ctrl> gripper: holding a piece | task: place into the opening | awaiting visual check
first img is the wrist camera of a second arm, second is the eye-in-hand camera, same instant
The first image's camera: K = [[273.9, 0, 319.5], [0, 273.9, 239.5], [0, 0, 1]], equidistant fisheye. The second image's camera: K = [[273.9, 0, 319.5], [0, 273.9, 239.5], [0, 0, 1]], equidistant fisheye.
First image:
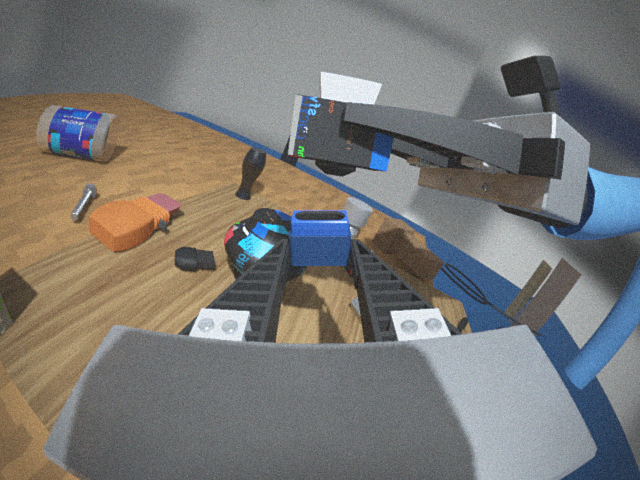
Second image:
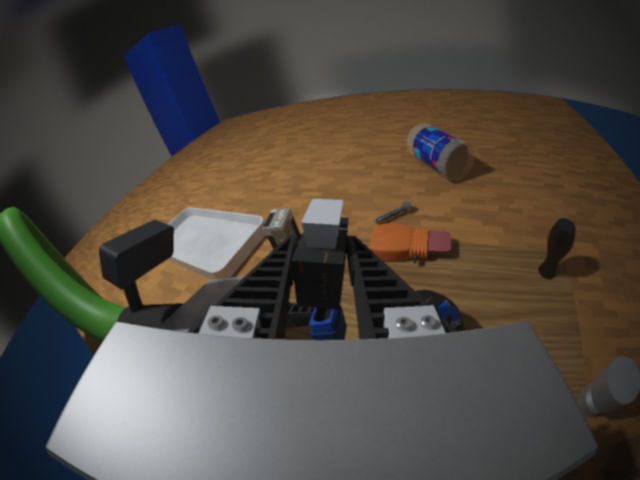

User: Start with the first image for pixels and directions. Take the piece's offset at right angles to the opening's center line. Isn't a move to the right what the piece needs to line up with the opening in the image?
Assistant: No
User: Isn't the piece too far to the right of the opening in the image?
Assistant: Yes
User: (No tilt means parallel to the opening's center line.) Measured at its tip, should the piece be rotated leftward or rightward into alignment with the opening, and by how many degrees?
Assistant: Rightward, 8.6°
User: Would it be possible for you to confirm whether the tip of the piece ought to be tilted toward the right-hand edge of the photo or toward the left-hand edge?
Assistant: It ought to be tilted toward the right-hand edge.
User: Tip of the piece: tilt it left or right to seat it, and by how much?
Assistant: Right by 8.6°
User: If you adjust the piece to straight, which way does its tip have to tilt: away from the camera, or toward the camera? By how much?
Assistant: Away from the camera, 16.6 degrees
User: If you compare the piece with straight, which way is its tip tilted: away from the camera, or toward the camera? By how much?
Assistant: Toward the camera, 16.6 degrees
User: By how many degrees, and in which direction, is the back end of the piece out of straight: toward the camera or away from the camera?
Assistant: 16.6°, away from the camera
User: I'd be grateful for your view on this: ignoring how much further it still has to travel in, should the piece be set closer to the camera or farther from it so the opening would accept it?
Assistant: closer
